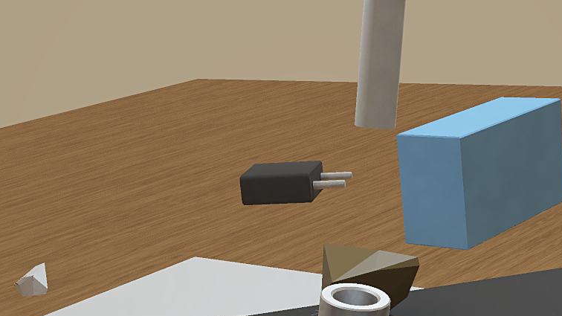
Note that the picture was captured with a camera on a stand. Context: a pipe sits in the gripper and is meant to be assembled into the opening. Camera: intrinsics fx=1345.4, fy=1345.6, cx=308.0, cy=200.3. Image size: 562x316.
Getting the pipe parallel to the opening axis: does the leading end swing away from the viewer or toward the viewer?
Away
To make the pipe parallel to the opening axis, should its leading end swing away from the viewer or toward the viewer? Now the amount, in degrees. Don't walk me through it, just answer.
7° away
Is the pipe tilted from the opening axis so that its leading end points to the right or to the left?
Right
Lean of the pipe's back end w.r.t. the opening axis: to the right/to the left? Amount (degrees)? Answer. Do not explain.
2° left
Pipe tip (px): (375, 126)
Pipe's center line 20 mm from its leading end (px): (381, 47)
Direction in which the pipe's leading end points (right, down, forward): [-0.07, 0.98, 0.19]
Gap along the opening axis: 46.9 mm
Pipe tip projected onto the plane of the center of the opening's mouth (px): (356, 295)
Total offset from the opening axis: 0.5 mm
